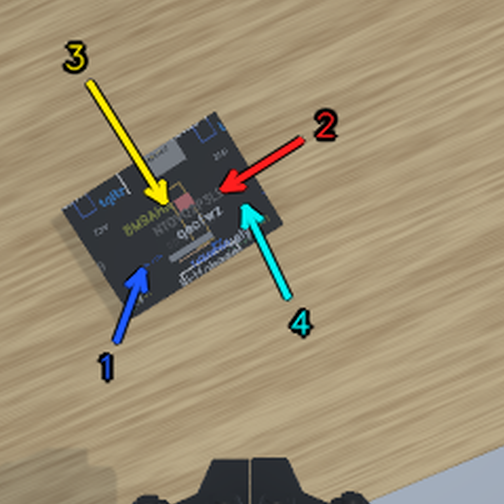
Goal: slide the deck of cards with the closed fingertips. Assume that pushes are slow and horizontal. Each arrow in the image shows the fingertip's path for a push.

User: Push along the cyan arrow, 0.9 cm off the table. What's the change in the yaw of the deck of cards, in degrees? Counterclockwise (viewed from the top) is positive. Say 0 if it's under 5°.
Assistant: 29
